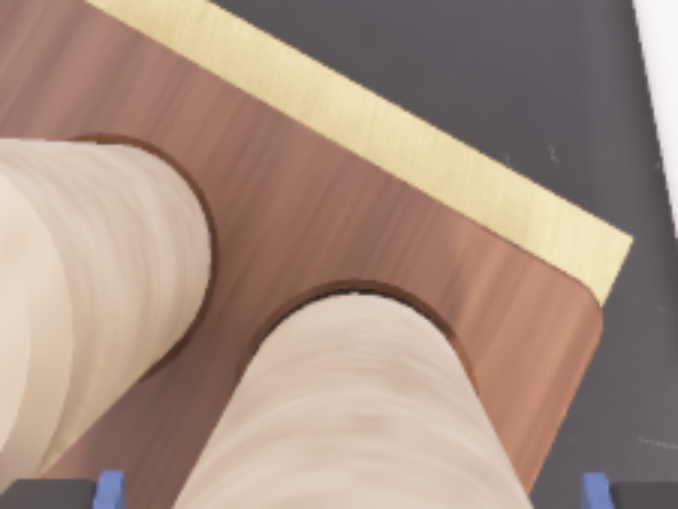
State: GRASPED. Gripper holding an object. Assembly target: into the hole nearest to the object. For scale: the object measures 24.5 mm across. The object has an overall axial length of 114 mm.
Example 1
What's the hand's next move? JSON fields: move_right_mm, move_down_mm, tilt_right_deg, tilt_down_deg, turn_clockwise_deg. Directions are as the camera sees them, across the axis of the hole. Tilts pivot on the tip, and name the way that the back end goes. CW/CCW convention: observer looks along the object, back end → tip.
{"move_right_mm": -0.1, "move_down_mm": 0.0, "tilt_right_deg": 0, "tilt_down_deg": 0, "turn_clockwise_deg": 0}
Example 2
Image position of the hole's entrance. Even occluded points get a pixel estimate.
(354,413)
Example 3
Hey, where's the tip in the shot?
(355,417)
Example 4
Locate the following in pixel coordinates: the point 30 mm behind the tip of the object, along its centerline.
(354,484)
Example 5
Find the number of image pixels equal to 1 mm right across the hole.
9.4
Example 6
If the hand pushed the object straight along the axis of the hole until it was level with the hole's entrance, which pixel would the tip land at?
(355,413)
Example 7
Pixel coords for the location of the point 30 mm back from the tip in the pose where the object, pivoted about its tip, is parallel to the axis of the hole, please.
(354,485)
